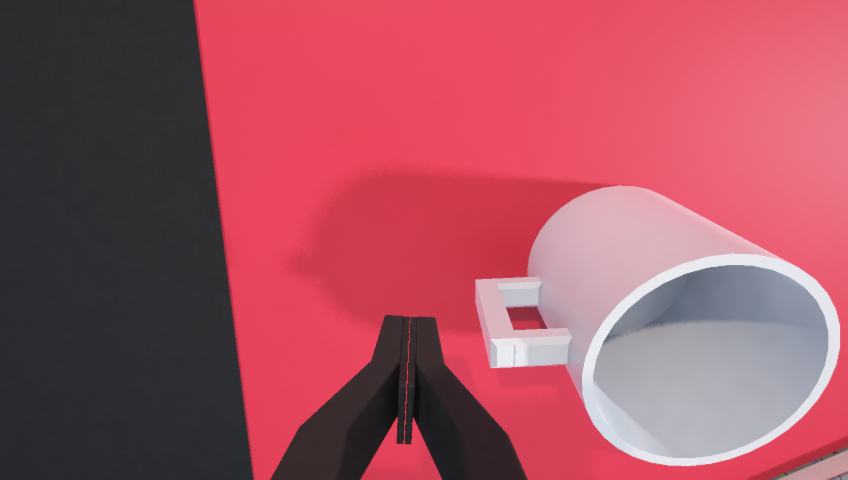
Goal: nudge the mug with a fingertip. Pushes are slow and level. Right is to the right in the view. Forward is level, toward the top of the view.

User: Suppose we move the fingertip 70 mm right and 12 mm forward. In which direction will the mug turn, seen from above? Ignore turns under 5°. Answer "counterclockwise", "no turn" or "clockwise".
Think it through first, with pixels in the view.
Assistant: The push goes from (408, 342) to (622, 310).
In the view, it goes mostly right.
The center of mass is at (627, 300). Projected to the push's height, it's at (675, 354).
The push's line passes above the center of mass.
Pushing right, above the center of mass, turns it clockwise.
Answer: clockwise
